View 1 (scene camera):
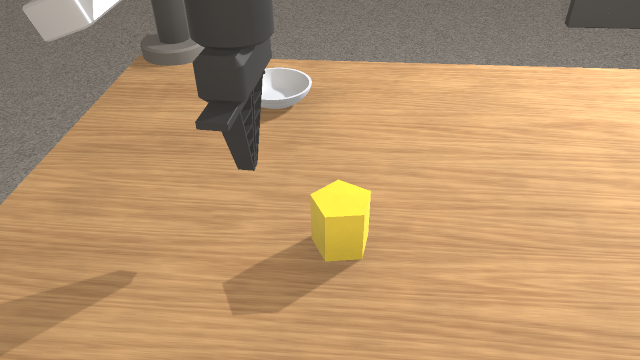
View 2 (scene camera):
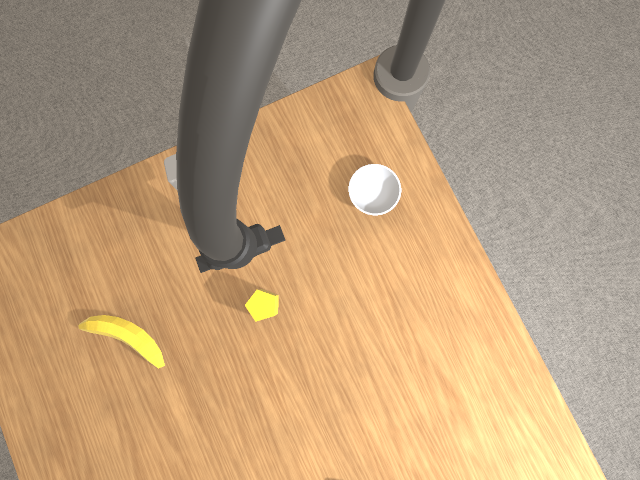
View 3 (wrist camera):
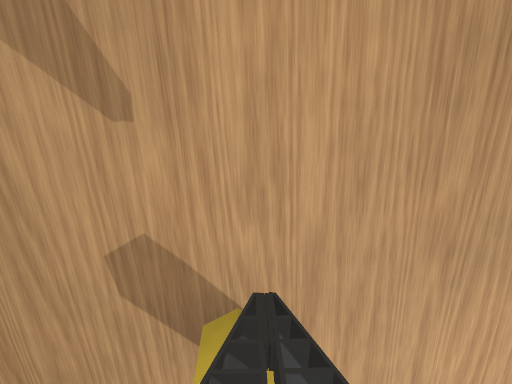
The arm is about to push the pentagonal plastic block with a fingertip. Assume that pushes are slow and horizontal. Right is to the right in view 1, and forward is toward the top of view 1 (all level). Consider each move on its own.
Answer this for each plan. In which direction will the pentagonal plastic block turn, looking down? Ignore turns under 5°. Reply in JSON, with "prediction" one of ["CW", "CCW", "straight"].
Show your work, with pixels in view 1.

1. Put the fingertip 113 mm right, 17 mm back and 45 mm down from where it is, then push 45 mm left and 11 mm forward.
Center of mass: (341, 221)
Path: (395, 225) to (338, 216)
Looking along the push, its line passes 18 mm right of the center of mass.
Pushing on the right turns it counterclockwise.
Answer: {"prediction": "CCW"}

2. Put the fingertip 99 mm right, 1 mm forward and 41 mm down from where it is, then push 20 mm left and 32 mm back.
Center of mass: (341, 221)
Path: (376, 205) to (353, 233)
Looking along the push, its line passes 11 mm left of the center of mass.
Pushing on the left turns it clockwise.
Answer: {"prediction": "CW"}

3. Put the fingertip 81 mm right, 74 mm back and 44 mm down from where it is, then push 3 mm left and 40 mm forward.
Center of mass: (341, 221)
Path: (358, 278) to (351, 238)
Looking along the push, its line passes 7 mm right of the center of mass.
Pushing on the right turns it counterclockwise.
Answer: {"prediction": "CCW"}

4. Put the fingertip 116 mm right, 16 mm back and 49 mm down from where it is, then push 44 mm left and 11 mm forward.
Center of mass: (341, 221)
Path: (398, 227) to (341, 218)
Looking along the push, its line passes 20 mm right of the center of mass.
Pushing on the right turns it counterclockwise.
Answer: {"prediction": "CCW"}

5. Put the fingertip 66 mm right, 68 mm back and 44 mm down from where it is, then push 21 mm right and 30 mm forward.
Center of mass: (341, 221)
Path: (336, 273) to (363, 243)
Looking along the push, its line passes 21 mm right of the center of mass.
Pushing on the right turns it counterclockwise.
Answer: {"prediction": "CCW"}

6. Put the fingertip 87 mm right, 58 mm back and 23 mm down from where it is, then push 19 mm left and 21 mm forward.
Center of mass: (341, 221)
Path: (366, 241) to (337, 221)
Looking along the push, its line passes 10 mm left of the center of mass.
Pushing on the left turns it clockwise.
Answer: {"prediction": "CW"}

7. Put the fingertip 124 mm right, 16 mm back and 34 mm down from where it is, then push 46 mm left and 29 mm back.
Center of mass: (341, 221)
Path: (410, 212) to (352, 239)
Looking along the push, its line passes 21 mm left of the center of mass.
Pushing on the left turns it clockwise.
Answer: {"prediction": "CW"}
